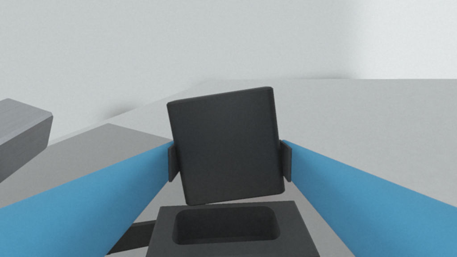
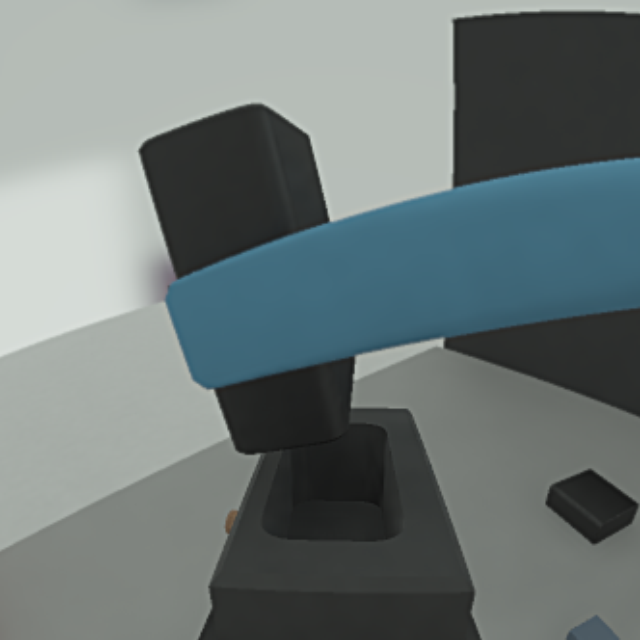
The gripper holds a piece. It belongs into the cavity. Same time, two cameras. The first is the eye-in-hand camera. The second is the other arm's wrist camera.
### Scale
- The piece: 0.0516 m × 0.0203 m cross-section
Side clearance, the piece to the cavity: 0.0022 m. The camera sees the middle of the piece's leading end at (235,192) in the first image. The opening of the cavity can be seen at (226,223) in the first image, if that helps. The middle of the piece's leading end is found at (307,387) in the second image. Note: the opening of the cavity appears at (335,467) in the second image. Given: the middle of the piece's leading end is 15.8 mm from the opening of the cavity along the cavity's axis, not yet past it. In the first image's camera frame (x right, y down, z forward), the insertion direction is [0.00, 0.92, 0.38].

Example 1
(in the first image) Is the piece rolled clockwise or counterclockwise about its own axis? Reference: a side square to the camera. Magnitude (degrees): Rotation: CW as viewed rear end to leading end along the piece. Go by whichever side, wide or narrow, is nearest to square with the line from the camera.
4° clockwise
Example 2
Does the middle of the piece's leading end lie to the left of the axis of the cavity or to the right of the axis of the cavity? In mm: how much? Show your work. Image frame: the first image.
Leading end at (235,192), cavity at (226,223)
Gap along the axis ≈ 15.8 mm
Pushed straight in, it lands at (235,214)
Its miss has a component of 8.9 px right
Scale that way ≈ 1.8 px/mm
Offset = 8.9 / 1.8 = 4.9 mm
=> 4.9 mm right
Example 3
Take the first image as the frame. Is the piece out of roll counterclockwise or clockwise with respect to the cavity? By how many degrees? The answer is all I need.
4° clockwise
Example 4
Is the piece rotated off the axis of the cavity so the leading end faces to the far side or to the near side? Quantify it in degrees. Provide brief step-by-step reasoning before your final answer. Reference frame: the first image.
If it were straight, the piece would be seen about 52° from end-on
It's seen about 65° from end-on
Its rear end leans 65 - 52 = 13° to the far side, so its leading end points to the near side
=> 13° to the near side
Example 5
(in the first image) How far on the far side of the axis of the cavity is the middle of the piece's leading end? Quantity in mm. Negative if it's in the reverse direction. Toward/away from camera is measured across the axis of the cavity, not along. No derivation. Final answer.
6.5
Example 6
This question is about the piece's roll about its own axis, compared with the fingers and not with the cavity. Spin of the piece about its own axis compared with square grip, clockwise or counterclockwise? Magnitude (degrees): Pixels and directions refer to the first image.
1° clockwise
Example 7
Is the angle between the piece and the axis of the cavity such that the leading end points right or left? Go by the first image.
Right
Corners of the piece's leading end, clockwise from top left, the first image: (193,190), (277,179), (284,193), (186,206)
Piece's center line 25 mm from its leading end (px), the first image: (228,147)
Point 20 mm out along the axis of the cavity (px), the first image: (225,193)
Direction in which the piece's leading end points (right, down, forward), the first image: [0.15, 0.97, 0.17]
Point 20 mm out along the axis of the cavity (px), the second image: (336,374)
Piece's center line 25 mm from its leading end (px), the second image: (276,273)
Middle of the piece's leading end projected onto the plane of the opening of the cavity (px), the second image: (308,456)
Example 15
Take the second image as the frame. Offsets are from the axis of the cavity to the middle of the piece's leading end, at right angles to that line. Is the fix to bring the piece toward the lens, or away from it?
Toward the lens, 5.7 mm.
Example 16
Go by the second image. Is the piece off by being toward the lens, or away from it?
Away from the lens, 5.7 mm.
